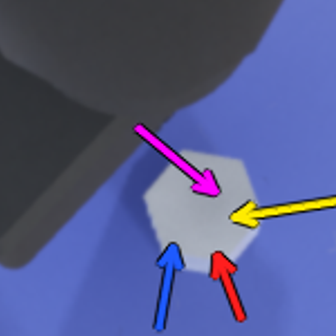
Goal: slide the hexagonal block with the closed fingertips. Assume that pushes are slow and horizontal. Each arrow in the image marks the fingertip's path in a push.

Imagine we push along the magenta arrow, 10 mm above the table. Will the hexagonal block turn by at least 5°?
Yes.
